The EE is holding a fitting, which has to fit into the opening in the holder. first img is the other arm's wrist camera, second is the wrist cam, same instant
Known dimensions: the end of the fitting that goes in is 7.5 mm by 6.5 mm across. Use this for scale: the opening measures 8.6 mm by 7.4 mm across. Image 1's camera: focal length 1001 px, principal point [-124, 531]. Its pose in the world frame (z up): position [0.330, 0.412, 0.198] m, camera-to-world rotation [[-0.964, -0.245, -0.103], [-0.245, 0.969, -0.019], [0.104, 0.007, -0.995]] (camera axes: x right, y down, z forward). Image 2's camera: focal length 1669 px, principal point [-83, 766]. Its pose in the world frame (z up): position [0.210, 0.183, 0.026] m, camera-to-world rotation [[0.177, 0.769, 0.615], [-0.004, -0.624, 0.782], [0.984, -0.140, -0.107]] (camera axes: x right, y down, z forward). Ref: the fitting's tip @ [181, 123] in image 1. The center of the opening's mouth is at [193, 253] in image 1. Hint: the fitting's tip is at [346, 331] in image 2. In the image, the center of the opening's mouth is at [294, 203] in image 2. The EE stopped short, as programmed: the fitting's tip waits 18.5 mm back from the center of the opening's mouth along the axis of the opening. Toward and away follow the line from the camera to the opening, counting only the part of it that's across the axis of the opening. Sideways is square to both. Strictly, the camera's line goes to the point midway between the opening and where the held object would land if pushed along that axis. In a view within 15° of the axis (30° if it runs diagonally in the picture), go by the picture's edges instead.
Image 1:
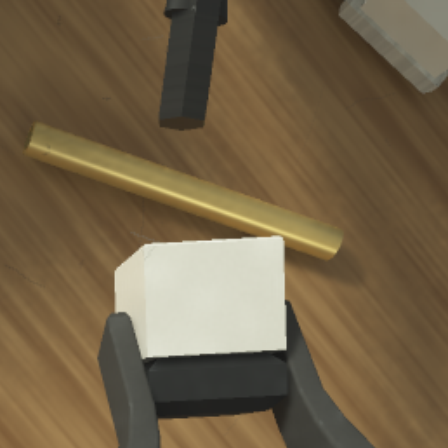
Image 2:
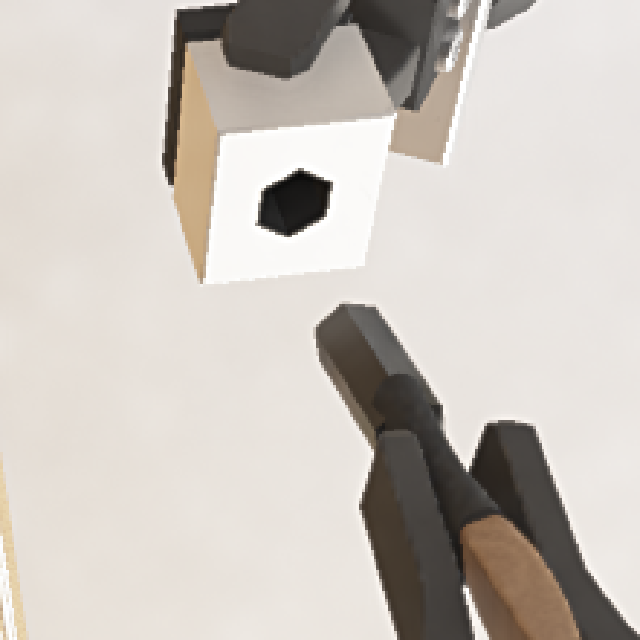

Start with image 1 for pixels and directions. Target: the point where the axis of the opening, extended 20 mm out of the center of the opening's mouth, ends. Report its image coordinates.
[188, 114]

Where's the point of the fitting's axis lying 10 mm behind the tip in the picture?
[190, 51]

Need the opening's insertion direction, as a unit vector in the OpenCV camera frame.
[0.05, 1.00, 0.07]

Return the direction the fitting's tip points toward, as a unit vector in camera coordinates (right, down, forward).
[-0.10, 0.99, 0.13]

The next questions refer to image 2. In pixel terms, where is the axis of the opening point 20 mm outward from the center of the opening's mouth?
[342, 331]

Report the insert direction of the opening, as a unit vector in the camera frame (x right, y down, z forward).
[-0.11, -0.82, 0.56]

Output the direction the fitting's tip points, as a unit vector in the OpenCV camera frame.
[-0.16, -0.71, 0.68]

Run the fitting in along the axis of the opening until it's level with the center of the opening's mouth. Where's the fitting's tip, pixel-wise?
[301, 214]

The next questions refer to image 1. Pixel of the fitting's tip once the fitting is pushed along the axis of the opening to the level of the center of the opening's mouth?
[185, 252]

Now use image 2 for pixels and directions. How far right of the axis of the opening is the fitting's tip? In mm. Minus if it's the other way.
0.3

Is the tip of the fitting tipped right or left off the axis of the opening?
left

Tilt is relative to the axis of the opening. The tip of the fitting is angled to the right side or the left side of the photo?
It is angled to the left side.

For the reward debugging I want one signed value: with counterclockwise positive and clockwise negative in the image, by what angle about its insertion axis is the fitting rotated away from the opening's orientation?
14.0°

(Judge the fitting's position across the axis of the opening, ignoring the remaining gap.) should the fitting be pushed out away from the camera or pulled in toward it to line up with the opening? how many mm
pulled in toward the camera, 1.7 mm

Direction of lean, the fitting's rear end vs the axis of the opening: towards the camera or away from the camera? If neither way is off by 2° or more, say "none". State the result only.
towards

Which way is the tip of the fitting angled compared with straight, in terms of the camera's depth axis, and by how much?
Away from the camera, 6.7°
